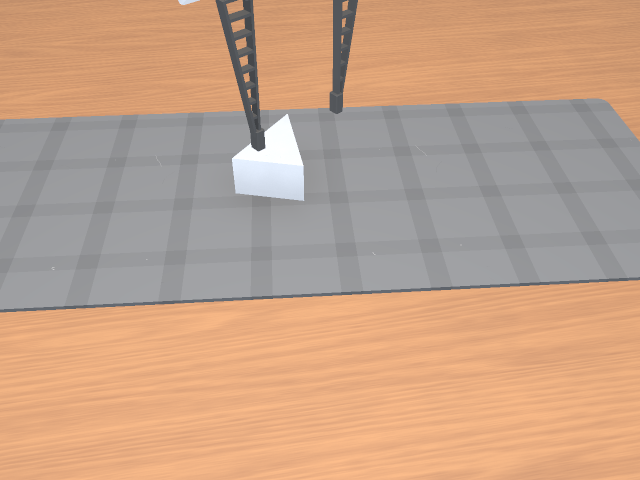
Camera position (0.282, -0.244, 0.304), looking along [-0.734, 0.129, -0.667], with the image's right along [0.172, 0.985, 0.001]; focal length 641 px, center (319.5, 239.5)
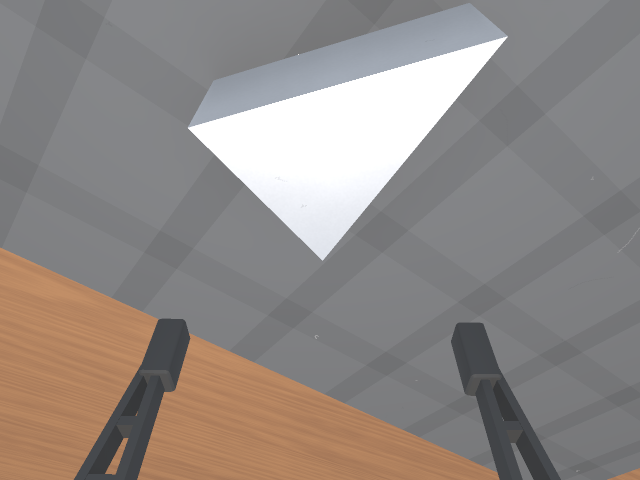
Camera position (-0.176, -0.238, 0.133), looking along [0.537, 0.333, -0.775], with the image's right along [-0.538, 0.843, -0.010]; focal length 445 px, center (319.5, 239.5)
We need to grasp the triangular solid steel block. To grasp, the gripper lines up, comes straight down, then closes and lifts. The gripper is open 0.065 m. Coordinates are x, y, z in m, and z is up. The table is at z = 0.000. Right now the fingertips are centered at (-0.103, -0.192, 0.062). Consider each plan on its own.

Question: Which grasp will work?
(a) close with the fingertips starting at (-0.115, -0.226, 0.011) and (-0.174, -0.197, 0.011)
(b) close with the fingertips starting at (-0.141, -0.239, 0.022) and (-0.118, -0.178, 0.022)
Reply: (b)

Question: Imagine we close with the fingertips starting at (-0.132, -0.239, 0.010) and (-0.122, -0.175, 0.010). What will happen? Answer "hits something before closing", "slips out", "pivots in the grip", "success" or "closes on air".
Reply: success

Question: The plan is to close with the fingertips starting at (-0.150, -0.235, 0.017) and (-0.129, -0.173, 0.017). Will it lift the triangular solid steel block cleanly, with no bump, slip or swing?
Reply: Yes.

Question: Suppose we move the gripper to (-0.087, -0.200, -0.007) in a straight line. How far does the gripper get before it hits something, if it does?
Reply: About 0.065 m

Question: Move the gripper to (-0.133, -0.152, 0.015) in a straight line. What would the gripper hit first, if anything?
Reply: The triangular solid steel block
